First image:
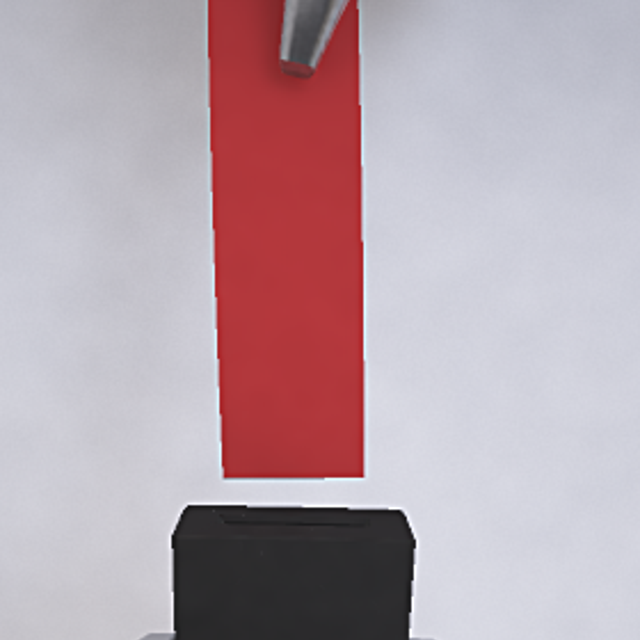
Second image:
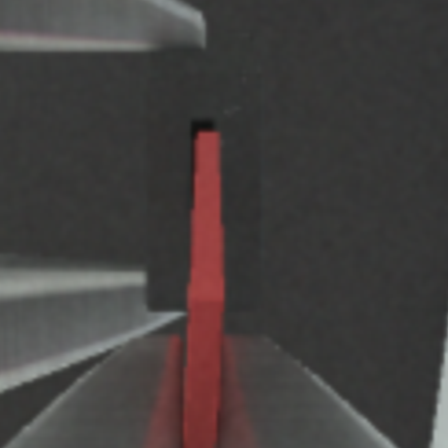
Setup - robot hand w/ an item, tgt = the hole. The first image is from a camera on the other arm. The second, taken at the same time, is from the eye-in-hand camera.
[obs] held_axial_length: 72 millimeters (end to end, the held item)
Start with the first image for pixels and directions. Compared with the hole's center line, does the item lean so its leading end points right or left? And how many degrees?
right, 2.5 degrees
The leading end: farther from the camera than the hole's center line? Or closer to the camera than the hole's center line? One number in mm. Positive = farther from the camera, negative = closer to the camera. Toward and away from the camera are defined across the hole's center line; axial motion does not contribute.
0.0
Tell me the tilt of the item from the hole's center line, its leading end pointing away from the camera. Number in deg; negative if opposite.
0.4
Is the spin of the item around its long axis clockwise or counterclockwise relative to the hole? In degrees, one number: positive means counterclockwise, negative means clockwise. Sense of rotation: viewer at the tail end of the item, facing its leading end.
-3.3
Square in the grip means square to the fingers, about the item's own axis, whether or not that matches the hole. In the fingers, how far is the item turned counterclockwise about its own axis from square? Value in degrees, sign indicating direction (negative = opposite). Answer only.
-2.8
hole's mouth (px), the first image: (294, 520)
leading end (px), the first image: (293, 476)
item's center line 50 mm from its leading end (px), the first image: (285, 95)
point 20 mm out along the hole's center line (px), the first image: (297, 372)
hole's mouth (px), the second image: (203, 195)
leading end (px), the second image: (203, 206)
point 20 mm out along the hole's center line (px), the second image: (204, 240)
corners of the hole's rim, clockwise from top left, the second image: (191, 121), (215, 120), (216, 268), (192, 268)
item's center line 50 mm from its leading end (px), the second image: (202, 329)
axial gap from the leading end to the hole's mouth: 6.1 mm
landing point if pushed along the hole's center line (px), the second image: (203, 194)
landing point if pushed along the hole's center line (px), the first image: (292, 520)
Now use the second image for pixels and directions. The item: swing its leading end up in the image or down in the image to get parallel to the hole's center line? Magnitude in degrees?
up, 2.5 degrees
